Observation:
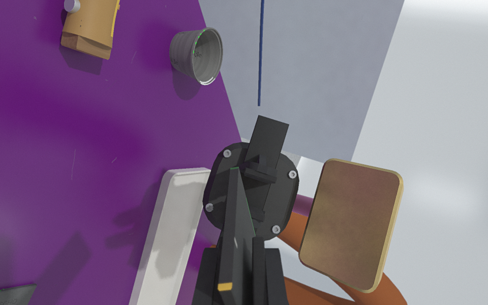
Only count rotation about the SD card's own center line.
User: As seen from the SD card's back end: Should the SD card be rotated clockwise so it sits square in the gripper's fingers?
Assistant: yes
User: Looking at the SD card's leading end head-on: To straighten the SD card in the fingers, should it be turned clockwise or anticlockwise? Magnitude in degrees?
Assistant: 11° anticlockwise
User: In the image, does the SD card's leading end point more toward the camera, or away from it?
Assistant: away
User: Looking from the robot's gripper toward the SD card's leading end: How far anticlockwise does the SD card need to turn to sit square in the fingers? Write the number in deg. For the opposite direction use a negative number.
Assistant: -11
